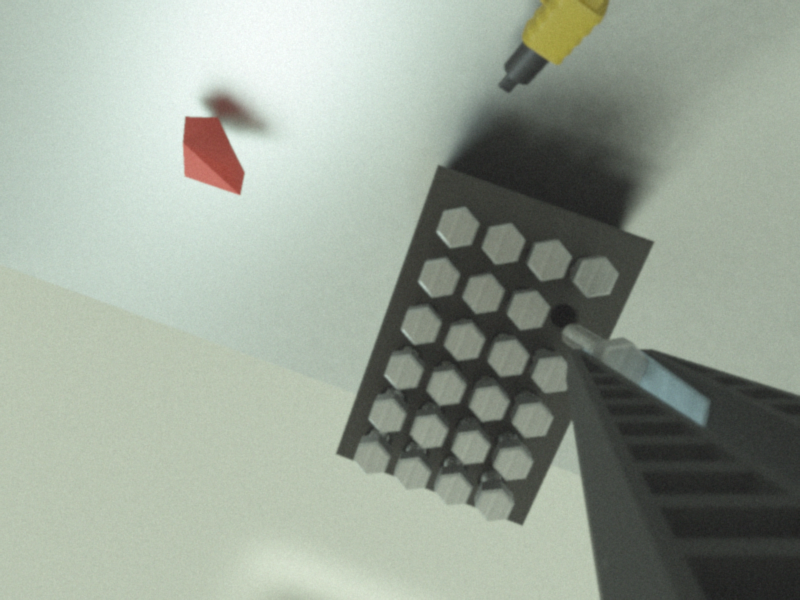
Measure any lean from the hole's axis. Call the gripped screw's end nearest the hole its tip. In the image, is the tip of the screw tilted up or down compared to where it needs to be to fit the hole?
down
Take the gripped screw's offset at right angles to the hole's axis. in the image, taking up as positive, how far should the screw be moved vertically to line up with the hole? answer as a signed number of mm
+3 mm
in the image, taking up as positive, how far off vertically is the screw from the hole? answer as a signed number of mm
-3 mm
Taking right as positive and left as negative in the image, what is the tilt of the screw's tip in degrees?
-6°
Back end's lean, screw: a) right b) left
a
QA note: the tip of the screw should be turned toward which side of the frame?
Right
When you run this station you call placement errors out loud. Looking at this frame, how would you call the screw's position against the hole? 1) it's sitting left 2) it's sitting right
2
